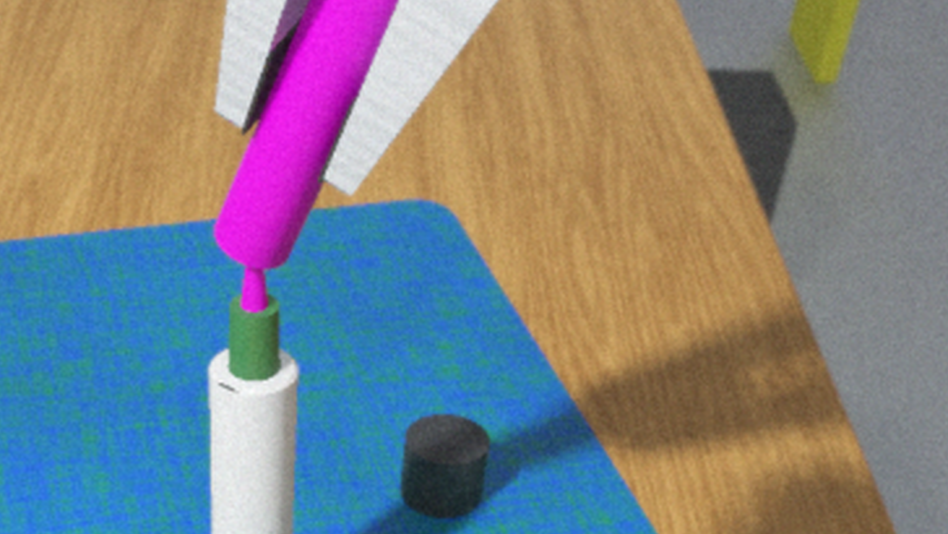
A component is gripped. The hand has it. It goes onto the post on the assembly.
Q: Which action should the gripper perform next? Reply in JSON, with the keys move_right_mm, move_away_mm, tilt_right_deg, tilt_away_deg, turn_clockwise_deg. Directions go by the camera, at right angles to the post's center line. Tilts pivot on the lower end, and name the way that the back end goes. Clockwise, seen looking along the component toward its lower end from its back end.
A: {"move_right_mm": 0.6, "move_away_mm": 1.6, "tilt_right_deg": -19, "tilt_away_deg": 10, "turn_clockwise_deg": 0}

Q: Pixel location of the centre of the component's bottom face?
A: (251, 242)

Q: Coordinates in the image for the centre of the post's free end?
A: (254, 261)

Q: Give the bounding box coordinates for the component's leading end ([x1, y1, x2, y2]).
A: [213, 214, 288, 270]

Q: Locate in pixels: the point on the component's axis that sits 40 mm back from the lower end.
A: (342, 39)

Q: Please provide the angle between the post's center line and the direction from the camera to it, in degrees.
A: 60 degrees

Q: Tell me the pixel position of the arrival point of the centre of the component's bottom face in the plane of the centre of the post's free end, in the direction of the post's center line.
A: (251, 265)
